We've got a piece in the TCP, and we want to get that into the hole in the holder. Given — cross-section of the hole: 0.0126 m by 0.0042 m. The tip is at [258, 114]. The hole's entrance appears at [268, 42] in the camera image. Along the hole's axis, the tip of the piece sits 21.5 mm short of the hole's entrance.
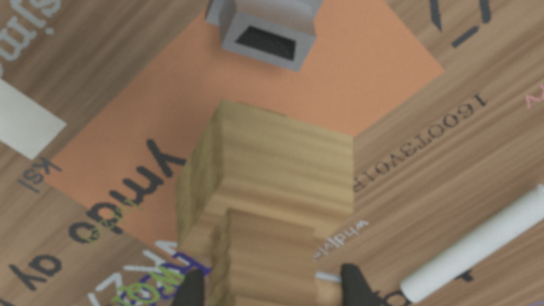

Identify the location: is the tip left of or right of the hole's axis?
left
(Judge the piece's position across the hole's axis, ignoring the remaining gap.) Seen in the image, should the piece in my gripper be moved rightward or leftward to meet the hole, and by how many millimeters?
Rightward, 3 mm
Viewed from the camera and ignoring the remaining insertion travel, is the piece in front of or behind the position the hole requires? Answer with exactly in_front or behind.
in_front
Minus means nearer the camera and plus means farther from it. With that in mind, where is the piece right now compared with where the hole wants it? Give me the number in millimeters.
-1 mm
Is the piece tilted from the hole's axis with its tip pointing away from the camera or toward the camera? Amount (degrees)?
toward, 10°
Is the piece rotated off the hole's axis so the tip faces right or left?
right
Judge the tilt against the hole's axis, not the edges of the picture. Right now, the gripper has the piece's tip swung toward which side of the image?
Right
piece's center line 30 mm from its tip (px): [262, 264]
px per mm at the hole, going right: 5.3
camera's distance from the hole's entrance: 15.3 cm
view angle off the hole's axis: 33°
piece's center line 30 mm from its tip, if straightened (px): [273, 242]
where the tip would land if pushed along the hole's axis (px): [250, 42]
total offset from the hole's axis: 4 mm
